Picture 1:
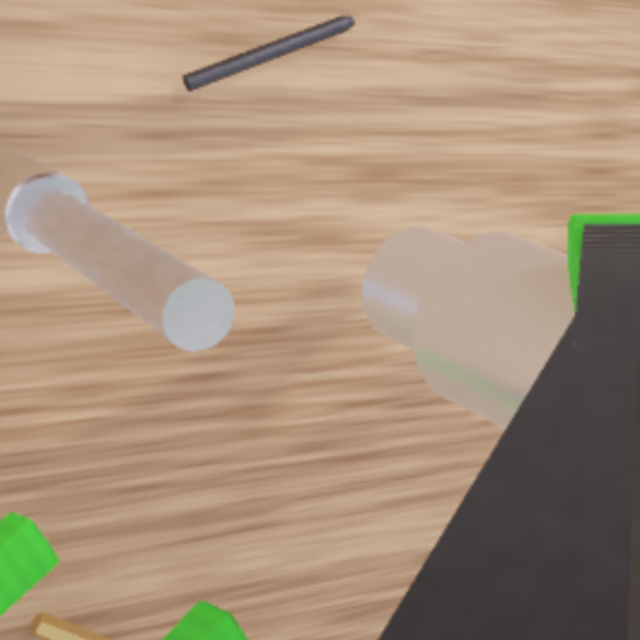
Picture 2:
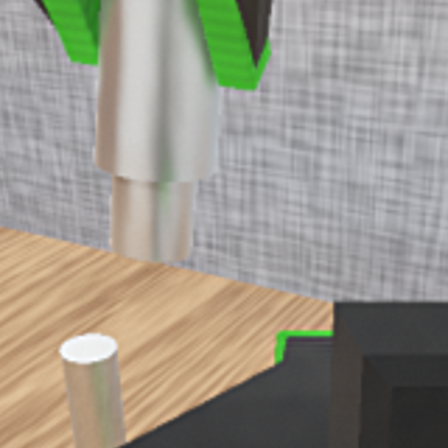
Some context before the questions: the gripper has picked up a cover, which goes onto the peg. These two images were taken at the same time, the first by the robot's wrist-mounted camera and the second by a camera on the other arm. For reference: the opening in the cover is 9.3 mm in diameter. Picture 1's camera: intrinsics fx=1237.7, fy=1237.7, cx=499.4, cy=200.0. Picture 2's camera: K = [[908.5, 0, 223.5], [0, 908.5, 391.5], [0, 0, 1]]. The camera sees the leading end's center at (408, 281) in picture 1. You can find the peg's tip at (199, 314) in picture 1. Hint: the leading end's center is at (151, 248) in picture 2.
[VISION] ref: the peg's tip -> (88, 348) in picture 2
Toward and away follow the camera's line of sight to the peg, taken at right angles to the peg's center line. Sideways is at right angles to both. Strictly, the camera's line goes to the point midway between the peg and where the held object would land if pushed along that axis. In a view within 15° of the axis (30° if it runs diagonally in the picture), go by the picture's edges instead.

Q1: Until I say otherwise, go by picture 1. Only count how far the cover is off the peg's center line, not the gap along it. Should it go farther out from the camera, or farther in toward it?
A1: Farther in toward the camera, 18.7 mm.
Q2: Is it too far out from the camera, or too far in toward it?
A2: Too far out from the camera, 18.7 mm.
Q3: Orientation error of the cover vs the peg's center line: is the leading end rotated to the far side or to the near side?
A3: near side
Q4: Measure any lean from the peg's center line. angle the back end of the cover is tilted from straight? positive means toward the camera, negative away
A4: -8°
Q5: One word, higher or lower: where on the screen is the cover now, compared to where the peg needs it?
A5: higher
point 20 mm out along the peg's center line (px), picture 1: (271, 363)
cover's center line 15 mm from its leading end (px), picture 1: (489, 319)
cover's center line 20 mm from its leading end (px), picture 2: (157, 129)
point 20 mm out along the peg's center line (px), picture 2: (73, 225)
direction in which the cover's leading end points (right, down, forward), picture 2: [-0.09, 0.88, 0.47]
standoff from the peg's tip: 6.5 mm
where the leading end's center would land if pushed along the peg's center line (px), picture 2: (153, 283)
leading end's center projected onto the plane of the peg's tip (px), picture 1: (381, 270)
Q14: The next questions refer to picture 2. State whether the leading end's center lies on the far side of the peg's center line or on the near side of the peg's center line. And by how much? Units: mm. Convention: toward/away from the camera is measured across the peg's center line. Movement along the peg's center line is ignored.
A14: 20.8 mm to the far side
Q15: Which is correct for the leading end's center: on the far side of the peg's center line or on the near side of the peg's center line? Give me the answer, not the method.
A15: far side
